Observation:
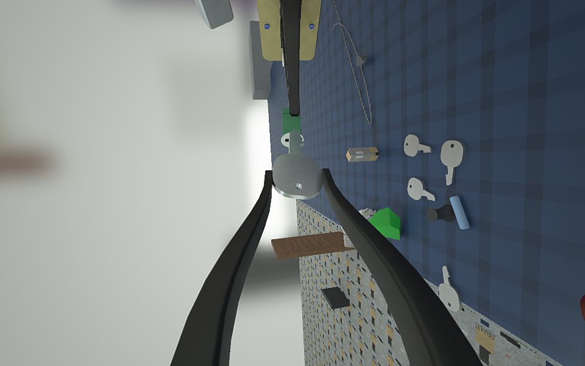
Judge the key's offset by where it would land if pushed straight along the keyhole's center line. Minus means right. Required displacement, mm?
3.0 mm
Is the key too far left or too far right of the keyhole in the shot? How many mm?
Right, 3.0 mm
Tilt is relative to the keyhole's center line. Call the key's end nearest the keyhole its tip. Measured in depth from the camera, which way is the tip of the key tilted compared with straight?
Away from the camera
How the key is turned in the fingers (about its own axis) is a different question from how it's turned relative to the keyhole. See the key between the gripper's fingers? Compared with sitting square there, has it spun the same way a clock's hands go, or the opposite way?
It has spun the same way as a clock's hands, by 11°.
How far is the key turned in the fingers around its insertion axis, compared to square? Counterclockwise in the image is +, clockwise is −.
-11°
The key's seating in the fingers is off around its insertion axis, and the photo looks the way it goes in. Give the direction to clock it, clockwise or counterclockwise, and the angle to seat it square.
counterclockwise, 11°
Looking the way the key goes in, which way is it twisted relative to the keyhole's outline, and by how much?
Clockwise, 11°
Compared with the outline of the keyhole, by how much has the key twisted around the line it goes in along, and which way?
Clockwise, 11°.
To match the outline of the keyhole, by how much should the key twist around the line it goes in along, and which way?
Anticlockwise, 11°.
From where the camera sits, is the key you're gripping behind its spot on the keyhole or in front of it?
In front
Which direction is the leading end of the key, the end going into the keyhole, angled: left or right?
right
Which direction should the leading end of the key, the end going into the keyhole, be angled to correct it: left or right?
left
